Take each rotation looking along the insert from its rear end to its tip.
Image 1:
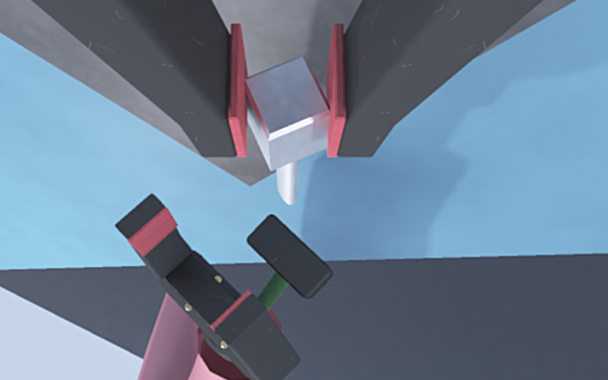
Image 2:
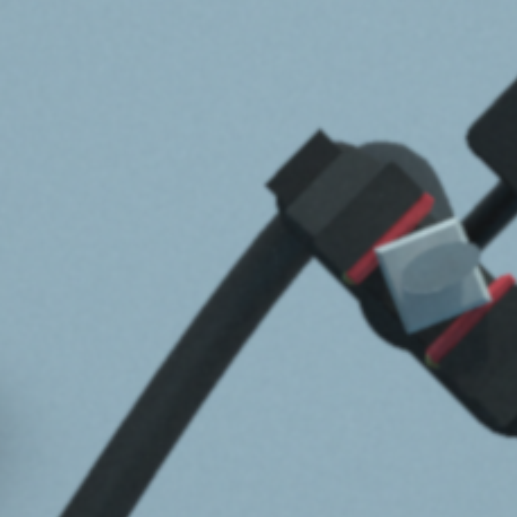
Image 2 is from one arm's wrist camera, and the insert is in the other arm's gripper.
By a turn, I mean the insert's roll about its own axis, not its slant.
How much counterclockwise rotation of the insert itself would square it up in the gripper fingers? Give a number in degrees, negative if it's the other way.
-23.9
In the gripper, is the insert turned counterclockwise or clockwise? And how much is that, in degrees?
Counterclockwise, 23.9°
